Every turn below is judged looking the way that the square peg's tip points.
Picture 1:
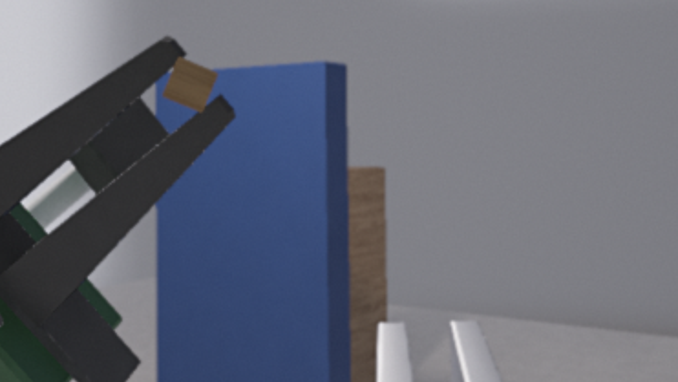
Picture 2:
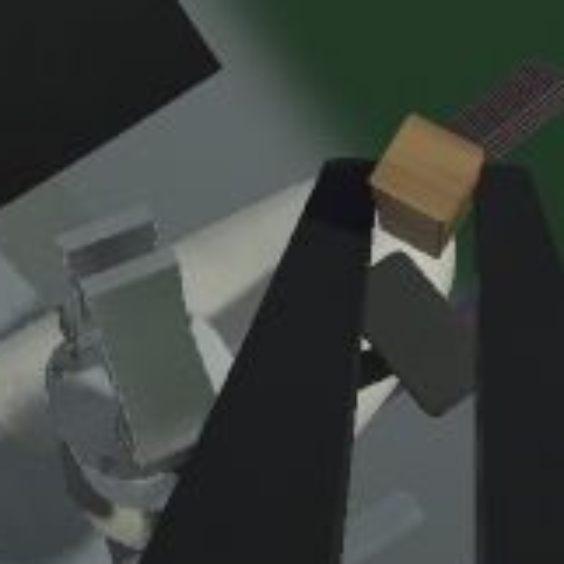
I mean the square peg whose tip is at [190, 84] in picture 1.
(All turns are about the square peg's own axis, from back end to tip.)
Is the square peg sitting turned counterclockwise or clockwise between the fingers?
clockwise
